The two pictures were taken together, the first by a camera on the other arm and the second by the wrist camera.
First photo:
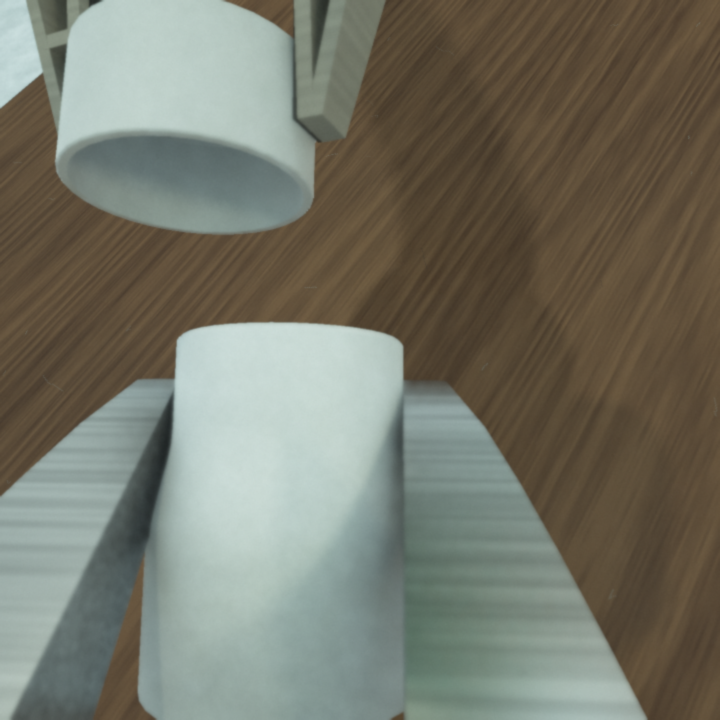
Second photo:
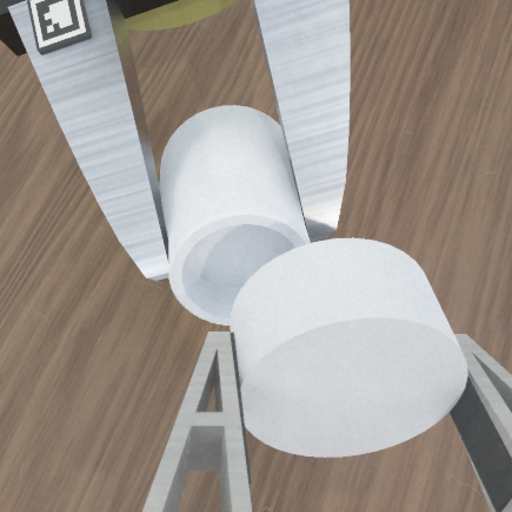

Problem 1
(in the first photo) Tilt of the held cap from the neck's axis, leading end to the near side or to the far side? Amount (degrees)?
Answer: 2 deg to the near side
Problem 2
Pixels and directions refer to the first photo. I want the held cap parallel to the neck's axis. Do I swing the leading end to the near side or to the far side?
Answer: Far side
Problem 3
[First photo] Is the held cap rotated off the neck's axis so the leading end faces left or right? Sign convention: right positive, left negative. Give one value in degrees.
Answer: -1
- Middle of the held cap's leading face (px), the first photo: (190, 192)
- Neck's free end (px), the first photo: (292, 342)
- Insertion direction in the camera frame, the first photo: [-0.01, 0.99, -0.12]
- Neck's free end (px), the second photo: (241, 275)
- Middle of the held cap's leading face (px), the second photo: (327, 316)
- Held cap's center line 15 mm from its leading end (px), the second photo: (340, 365)
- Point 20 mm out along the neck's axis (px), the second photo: (248, 323)
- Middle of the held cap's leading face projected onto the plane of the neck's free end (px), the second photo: (307, 247)
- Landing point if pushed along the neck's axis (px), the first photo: (183, 338)
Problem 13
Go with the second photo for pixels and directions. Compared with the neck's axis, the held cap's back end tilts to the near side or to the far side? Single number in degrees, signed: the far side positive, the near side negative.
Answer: 2
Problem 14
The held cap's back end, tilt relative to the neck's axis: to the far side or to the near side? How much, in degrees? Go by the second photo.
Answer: 2 deg to the far side
